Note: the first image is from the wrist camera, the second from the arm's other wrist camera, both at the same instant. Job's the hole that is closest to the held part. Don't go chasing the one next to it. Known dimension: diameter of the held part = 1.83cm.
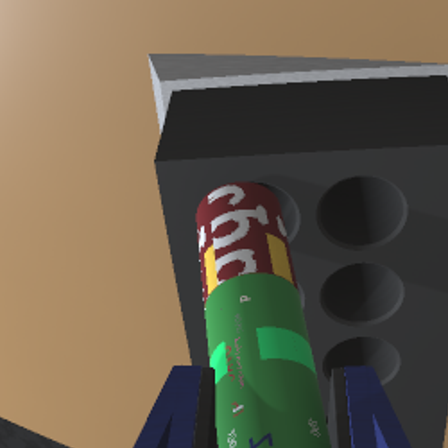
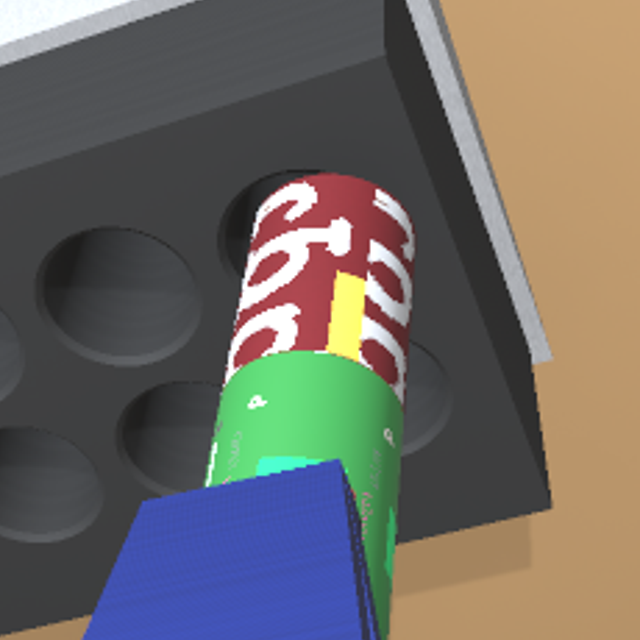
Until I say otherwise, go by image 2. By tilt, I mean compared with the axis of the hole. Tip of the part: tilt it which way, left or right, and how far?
3.1° to the left
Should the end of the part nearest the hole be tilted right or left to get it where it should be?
left
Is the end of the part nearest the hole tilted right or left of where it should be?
right
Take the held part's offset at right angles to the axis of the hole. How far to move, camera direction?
4.5 mm away from the camera.
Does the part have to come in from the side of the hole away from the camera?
No
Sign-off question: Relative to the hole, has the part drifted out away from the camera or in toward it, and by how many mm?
In toward the camera, 4.5 mm
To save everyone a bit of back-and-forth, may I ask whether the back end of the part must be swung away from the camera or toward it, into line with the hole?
Toward
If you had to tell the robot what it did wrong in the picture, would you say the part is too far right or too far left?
I'd say it's too far right.
